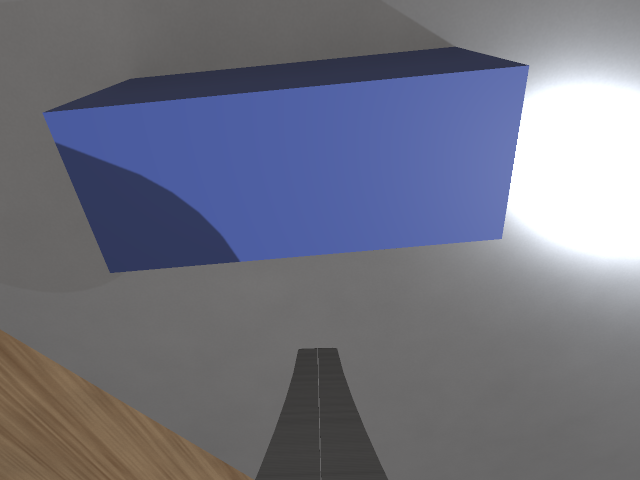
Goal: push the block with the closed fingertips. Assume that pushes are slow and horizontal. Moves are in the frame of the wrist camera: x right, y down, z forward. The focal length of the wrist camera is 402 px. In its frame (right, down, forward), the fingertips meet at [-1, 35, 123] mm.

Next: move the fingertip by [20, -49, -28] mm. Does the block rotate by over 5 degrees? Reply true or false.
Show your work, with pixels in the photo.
The push goes from [317, 354] to [403, 179].
In the photo, it goes mostly up.
The center of mass is at [296, 150]. Projected to the push's height, it's at [295, 170].
The push's line passes right of the center of mass.
Pushing up, right of the center of mass, turns it counterclockwise.
Answer: true

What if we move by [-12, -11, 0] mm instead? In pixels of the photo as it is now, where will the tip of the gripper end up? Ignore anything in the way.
[279, 319]

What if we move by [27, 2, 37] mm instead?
[387, 333]

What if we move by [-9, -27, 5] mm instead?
[288, 264]
